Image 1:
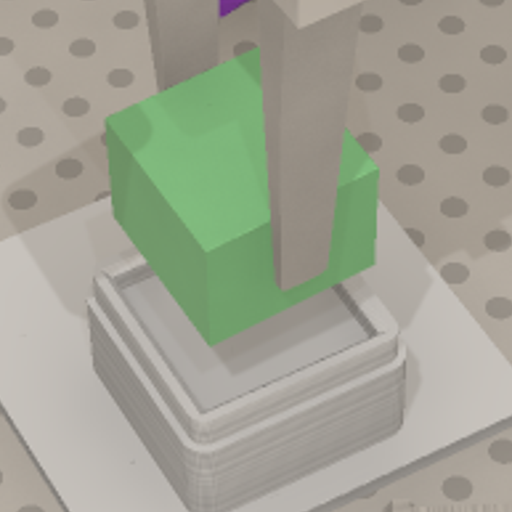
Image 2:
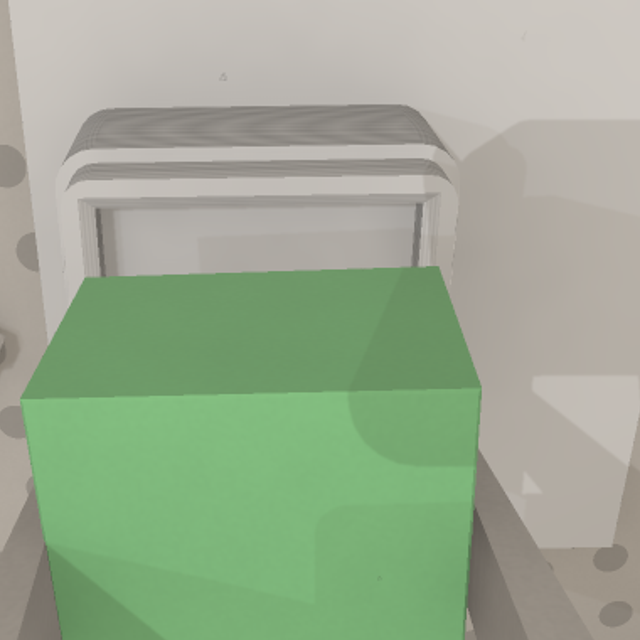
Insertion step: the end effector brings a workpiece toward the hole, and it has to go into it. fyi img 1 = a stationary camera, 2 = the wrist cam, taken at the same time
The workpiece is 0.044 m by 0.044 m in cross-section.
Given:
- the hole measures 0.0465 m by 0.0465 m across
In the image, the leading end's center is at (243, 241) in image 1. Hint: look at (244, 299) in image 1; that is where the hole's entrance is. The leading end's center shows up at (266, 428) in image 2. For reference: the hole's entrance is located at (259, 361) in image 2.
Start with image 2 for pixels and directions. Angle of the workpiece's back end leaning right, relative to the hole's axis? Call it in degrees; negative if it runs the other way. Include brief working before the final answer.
Leading end at (266, 428)
30 mm back along its center line: (259, 553)
If it were straight, that would be at (275, 559)
The difference has a component of 15.7 px left
At about 9.1 px/mm, that's 15.7 / 9.1 = 1.7 mm
Its back end leans asin(1.7 / 30) = 3° that way, so its leading end points right
Final answer: -3
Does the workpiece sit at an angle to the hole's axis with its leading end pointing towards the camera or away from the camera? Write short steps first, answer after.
Leading end at (266, 428)
30 mm back along its center line: (259, 553)
If it were straight, that would be at (275, 559)
The difference has a component of 6.7 px towards the camera
At about 7.4 px/mm, that's 6.7 / 7.4 = 0.9 mm
Its back end leans asin(0.9 / 30) = 2° that way, so its leading end points away from the camera
Final answer: Away
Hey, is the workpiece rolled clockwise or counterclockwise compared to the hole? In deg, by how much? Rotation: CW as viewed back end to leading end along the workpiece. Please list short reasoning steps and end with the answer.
Across its leading end, its midline runs from (105, 431) to (431, 424)
Matched to the hole, that would run from (104, 426) to (431, 430)
So it's rolled about 2° counterclockwise
Final answer: Counterclockwise, 2°
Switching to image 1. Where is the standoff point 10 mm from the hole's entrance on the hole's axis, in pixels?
(243, 272)
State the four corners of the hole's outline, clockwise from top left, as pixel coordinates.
(111, 271), (281, 199), (379, 327), (204, 405)
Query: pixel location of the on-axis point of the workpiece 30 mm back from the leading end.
(241, 158)
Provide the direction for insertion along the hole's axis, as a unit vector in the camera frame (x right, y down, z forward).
[0.01, 0.63, 0.77]
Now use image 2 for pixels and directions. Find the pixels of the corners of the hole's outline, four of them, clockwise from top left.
(93, 212), (425, 207), (403, 488), (117, 493)
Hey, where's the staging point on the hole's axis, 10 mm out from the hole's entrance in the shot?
(261, 391)
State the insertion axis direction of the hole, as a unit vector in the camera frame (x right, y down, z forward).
[-0.01, -0.51, 0.86]
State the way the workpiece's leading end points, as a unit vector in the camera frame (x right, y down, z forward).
[0.05, -0.49, 0.87]
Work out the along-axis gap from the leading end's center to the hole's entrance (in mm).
20.4 mm
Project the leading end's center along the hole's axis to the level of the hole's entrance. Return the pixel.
(262, 363)
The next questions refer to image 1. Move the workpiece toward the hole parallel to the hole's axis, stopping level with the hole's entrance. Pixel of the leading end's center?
(244, 297)
